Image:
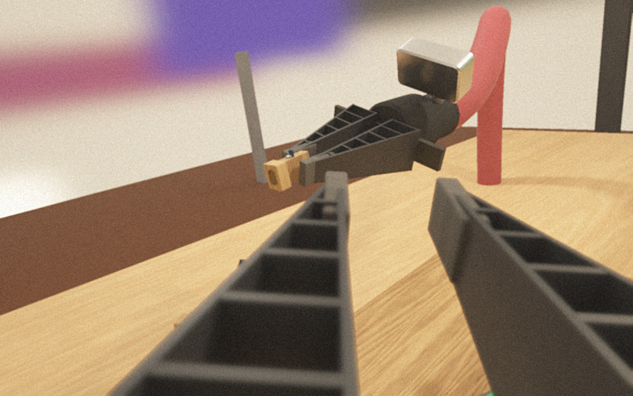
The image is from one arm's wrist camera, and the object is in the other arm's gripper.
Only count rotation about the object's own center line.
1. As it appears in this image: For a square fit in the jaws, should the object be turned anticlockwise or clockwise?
Clockwise
